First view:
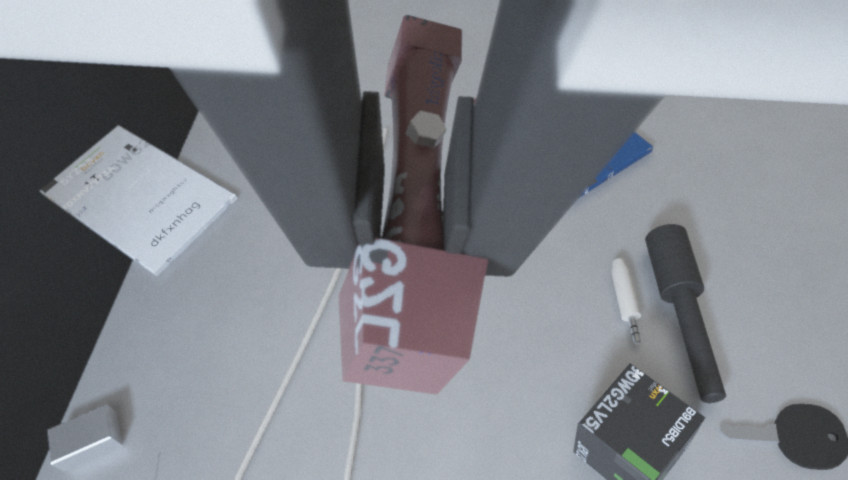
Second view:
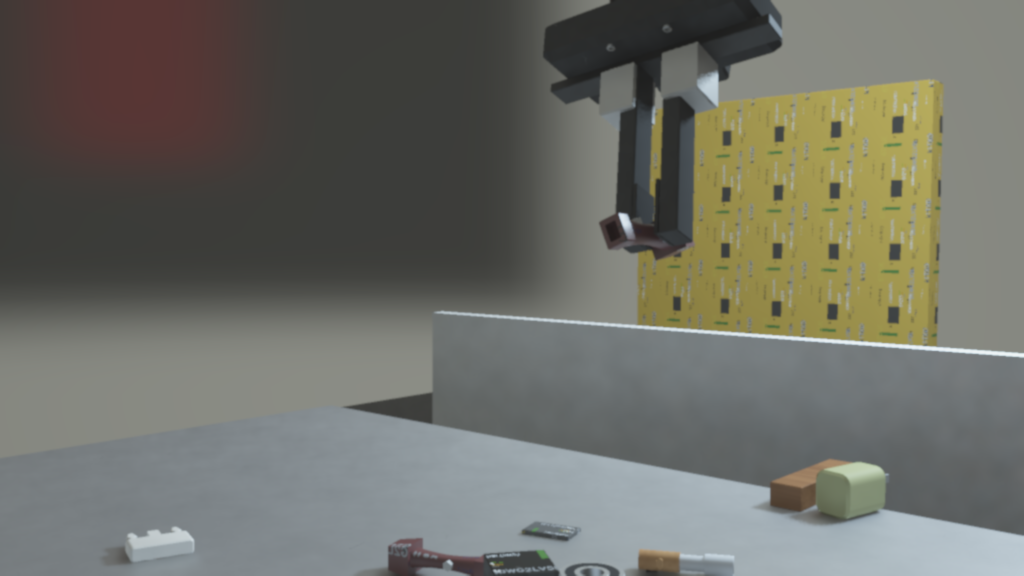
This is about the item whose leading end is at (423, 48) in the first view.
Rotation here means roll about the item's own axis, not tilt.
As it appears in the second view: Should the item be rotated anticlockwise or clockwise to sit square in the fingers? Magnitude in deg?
Clockwise, 14°

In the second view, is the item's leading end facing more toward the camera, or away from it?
Toward

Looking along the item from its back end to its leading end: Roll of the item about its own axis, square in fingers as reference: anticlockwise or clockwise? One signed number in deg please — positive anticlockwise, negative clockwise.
-14
